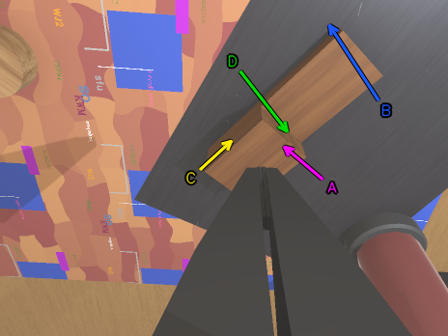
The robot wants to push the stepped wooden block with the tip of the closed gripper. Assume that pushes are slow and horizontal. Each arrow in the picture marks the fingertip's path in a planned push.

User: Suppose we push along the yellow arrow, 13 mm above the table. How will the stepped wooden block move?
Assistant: It slides, and turns clockwise by about 10° (seen from above).
